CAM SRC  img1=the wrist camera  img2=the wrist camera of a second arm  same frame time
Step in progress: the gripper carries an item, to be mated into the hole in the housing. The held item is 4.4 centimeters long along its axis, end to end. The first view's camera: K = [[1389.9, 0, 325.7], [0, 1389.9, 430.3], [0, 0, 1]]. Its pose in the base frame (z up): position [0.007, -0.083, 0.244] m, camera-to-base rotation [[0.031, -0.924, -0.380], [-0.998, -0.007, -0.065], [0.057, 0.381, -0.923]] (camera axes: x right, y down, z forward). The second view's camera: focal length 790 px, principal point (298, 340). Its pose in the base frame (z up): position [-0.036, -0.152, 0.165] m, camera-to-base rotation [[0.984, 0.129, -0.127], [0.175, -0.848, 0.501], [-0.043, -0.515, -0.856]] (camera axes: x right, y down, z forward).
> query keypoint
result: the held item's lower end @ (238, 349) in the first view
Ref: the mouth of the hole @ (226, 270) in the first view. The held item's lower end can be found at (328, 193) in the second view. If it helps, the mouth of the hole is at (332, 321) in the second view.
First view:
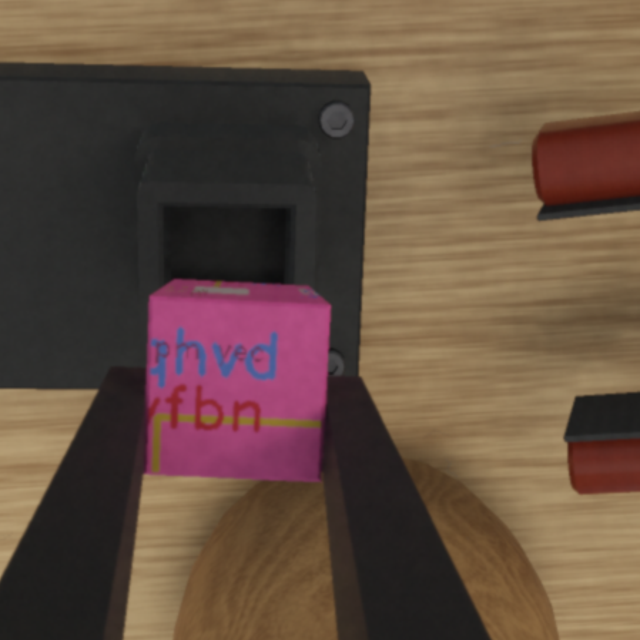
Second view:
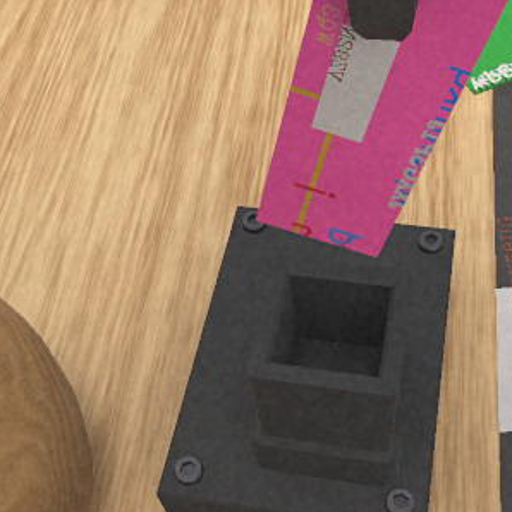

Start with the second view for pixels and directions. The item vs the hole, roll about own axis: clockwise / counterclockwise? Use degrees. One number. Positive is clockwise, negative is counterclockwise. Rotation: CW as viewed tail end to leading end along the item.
+2

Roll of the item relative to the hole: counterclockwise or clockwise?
Clockwise

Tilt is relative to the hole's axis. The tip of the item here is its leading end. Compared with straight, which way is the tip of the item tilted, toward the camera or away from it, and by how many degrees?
Away from the camera, 2°

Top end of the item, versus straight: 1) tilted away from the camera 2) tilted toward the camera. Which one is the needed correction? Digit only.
1

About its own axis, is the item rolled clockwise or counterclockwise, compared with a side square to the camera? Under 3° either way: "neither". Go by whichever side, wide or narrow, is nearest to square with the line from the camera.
Counterclockwise

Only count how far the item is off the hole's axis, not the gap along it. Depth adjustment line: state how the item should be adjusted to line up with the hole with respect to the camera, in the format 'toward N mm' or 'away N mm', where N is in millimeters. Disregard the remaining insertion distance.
away 2 mm

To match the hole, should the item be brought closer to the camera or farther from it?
Farther

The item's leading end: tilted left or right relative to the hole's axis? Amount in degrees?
14° left

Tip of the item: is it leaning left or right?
Left.

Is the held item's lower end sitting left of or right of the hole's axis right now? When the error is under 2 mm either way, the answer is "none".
none
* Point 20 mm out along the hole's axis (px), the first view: (225, 313)
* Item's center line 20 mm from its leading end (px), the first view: (237, 364)
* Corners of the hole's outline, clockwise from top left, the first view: (162, 207), (291, 209), (288, 331), (164, 329)
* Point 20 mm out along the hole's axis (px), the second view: (331, 248)
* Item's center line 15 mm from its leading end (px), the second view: (358, 110)
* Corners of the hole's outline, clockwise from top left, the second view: (289, 272), (392, 284), (379, 375), (270, 360)
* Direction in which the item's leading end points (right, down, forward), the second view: [-0.20, 0.47, 0.86]
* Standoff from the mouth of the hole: 34 mm
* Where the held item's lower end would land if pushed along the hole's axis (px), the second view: (330, 330)
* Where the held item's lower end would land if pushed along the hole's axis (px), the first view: (239, 271)

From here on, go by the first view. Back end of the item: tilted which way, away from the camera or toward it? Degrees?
Toward the camera, 14°

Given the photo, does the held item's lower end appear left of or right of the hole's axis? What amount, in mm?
2 mm right

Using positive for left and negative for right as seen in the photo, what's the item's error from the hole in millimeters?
-2 mm
